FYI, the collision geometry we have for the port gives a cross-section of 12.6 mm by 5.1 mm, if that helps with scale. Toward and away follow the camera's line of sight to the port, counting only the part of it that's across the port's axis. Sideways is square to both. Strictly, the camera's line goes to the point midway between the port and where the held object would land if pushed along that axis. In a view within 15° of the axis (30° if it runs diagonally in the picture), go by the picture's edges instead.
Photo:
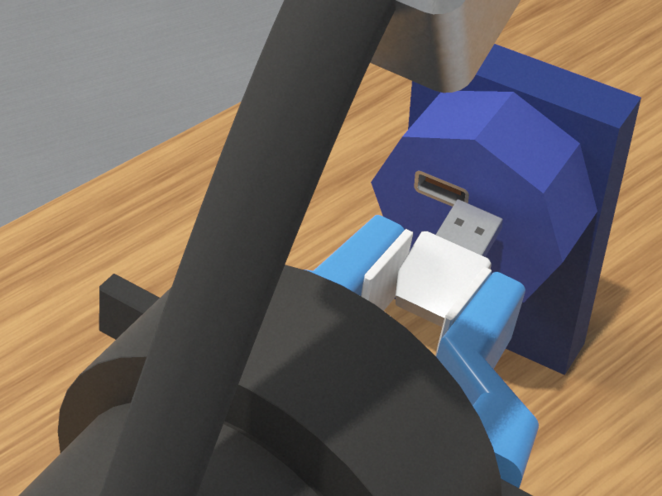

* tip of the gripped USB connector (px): (479, 213)
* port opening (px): (441, 190)
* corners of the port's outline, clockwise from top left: (418, 173), (465, 192), (463, 208), (417, 188)
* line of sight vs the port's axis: 47.6 degrees
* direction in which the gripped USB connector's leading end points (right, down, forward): [0.49, -0.76, 0.42]
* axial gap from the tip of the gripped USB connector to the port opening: 2.1 mm
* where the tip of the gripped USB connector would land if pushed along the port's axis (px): (483, 208)
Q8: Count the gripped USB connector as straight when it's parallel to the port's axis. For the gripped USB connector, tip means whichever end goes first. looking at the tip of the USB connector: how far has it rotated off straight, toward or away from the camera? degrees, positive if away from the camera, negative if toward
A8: -13.0°
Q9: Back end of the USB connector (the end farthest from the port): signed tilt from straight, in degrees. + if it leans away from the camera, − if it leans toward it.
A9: 13.0°
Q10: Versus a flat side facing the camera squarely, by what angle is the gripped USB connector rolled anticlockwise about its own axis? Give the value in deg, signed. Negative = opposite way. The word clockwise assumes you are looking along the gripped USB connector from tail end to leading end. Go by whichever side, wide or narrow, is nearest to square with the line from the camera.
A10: 13.8
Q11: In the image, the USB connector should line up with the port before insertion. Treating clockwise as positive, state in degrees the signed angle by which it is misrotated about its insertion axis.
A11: +3.3°
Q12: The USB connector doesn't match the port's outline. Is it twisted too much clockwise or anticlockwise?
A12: clockwise
